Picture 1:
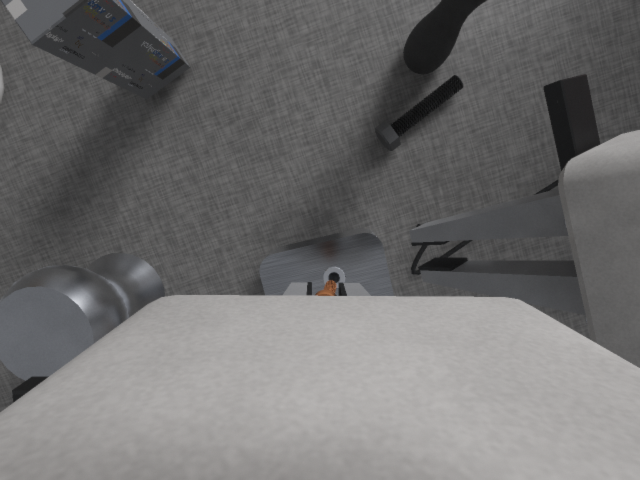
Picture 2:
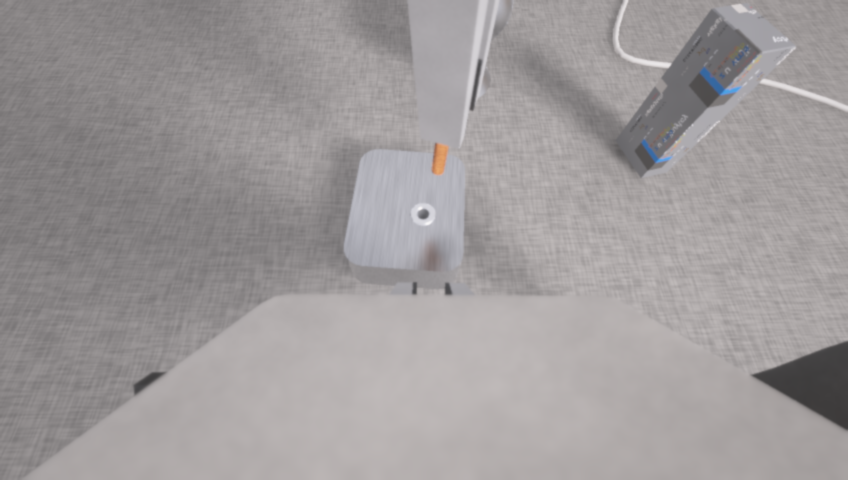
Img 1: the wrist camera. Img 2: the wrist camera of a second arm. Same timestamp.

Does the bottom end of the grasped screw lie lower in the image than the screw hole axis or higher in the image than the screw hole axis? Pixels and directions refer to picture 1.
Higher
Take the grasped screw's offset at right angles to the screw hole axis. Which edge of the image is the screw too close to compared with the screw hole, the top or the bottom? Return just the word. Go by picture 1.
top
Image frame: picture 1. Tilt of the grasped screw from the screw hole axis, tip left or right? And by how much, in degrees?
4° right
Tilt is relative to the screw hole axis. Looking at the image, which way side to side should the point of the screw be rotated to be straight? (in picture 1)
Left
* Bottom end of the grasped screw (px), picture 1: (330, 285)
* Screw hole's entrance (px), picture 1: (334, 278)
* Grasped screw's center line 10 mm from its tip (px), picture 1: (329, 290)
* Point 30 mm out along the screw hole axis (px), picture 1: (334, 291)
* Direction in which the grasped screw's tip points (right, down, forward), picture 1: [0.10, -0.11, 0.99]
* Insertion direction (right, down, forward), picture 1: [0.03, -0.14, 0.99]
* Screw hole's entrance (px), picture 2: (423, 213)
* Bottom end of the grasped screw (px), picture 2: (437, 170)
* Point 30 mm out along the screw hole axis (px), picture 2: (424, 180)
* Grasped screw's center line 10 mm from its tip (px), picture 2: (440, 155)
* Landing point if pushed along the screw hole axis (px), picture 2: (433, 213)
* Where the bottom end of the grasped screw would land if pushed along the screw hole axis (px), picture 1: (330, 269)
